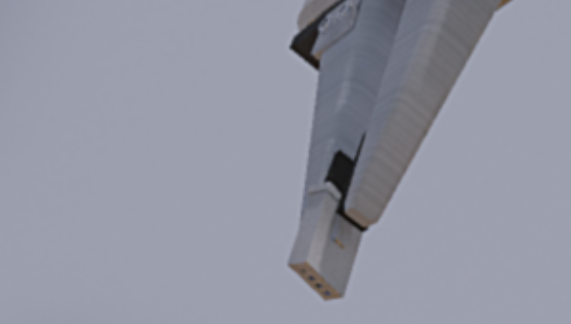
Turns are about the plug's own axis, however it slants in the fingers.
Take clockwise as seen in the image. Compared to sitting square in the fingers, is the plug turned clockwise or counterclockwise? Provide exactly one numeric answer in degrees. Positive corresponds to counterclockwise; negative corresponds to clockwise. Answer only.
-17
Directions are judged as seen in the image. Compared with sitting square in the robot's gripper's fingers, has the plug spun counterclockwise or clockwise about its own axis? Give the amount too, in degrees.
17 degrees clockwise
